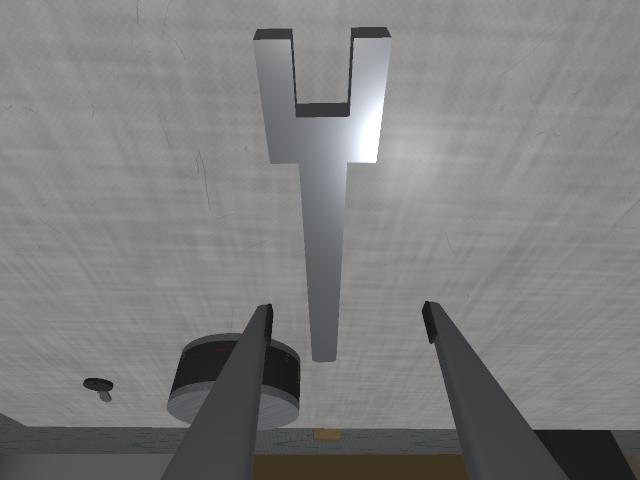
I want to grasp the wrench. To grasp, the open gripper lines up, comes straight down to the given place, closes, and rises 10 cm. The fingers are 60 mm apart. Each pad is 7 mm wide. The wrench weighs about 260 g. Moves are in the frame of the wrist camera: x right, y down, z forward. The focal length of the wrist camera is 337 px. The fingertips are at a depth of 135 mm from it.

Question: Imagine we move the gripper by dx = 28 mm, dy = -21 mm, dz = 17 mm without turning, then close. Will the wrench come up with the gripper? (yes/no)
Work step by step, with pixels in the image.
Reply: Open fingertips: (340, 254) and (473, 251)
Their height above the table: 6 mm
Way in: a finger hits the wrench at (338, 264).
Answer: no

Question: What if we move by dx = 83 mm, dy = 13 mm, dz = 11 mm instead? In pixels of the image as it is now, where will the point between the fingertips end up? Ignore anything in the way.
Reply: (537, 330)

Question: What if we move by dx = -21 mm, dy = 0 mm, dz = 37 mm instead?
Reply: (300, 292)

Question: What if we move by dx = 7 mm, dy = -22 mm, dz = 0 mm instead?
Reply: (364, 251)
